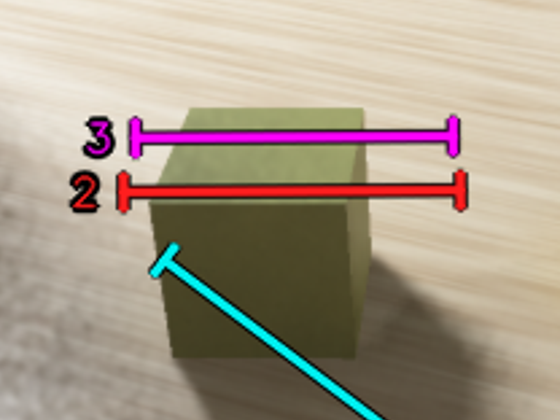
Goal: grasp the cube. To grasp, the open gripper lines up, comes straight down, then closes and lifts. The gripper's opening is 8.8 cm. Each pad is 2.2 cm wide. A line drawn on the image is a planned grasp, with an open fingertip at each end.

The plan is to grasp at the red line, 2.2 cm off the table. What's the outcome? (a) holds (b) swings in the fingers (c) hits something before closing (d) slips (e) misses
a
